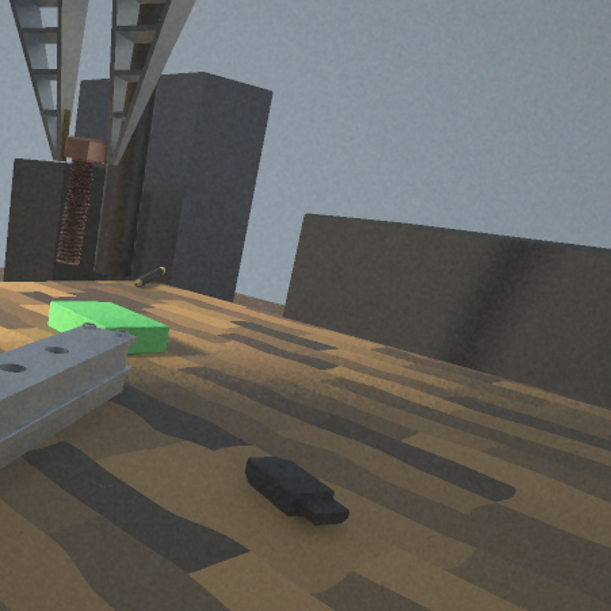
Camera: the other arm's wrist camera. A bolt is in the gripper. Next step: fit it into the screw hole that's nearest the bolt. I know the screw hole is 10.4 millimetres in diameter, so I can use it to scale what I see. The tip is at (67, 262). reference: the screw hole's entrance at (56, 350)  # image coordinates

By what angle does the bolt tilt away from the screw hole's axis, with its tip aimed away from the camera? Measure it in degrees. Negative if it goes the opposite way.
0
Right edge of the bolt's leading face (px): (79, 264)
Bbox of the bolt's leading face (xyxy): [55, 259, 79, 264]
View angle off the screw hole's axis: 75°
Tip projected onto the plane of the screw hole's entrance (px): (57, 349)
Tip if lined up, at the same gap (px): (67, 262)
